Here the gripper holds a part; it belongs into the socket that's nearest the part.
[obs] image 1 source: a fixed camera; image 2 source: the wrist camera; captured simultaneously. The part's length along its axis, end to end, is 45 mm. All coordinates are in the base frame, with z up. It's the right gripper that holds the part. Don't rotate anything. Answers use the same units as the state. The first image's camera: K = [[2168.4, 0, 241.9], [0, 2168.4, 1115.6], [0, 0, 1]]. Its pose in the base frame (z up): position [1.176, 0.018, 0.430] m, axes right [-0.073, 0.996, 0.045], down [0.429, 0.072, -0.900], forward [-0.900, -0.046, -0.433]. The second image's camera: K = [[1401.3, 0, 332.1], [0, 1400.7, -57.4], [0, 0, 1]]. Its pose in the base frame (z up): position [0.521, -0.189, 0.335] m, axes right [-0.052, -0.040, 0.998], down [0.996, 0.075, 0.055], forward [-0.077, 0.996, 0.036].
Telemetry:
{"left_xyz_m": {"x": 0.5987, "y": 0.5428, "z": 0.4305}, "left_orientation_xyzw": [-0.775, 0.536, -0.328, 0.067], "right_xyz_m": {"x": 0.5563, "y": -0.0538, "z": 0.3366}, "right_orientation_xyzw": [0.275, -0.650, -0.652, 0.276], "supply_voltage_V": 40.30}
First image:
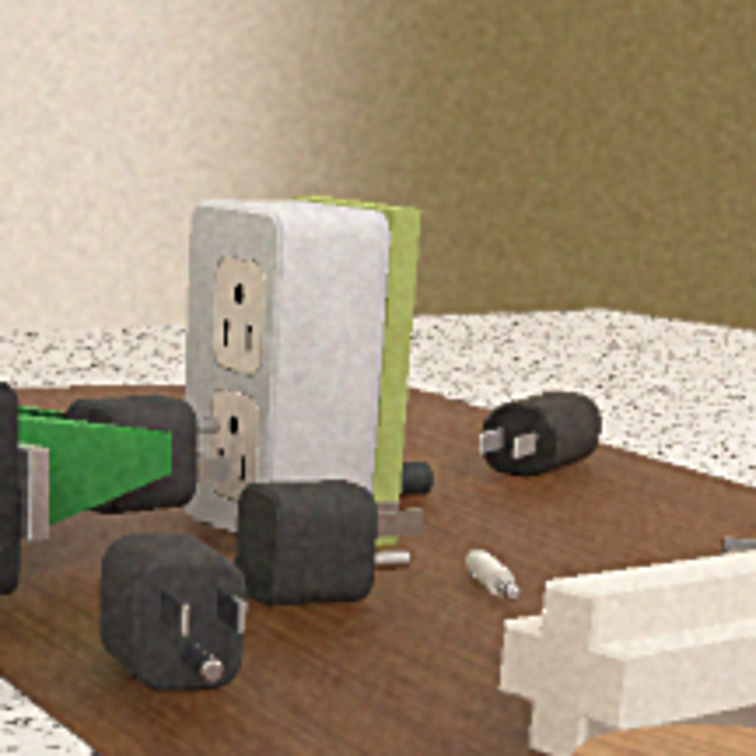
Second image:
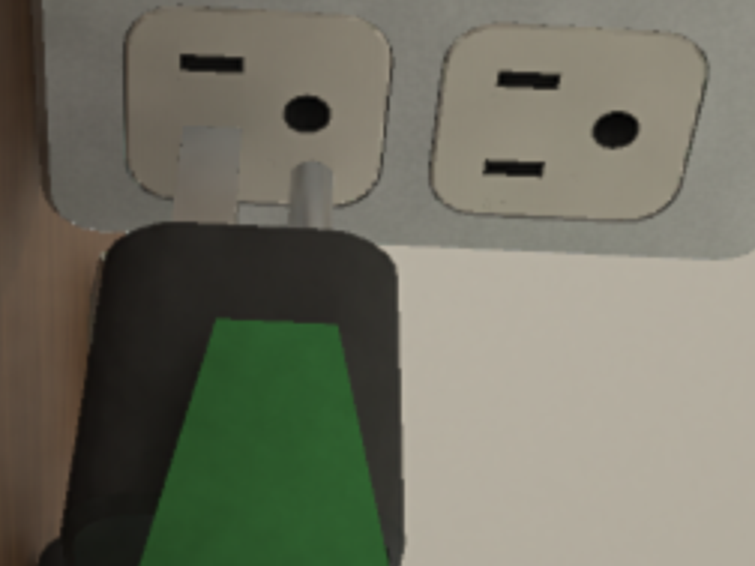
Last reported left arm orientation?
[-0.775, 0.536, -0.328, 0.067]
